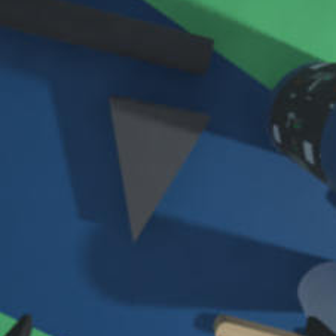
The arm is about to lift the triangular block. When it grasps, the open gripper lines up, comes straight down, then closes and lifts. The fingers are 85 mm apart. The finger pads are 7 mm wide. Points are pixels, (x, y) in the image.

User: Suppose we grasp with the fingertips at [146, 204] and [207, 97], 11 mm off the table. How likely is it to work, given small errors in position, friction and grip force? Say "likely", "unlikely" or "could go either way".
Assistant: unlikely
